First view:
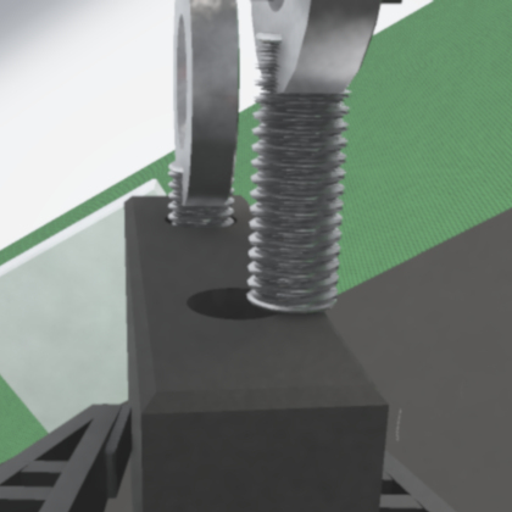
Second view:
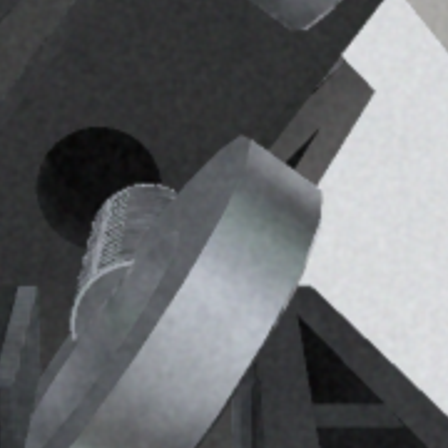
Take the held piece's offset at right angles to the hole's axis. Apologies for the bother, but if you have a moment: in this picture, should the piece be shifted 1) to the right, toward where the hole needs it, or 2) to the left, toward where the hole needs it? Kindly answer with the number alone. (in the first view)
2
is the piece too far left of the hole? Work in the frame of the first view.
no
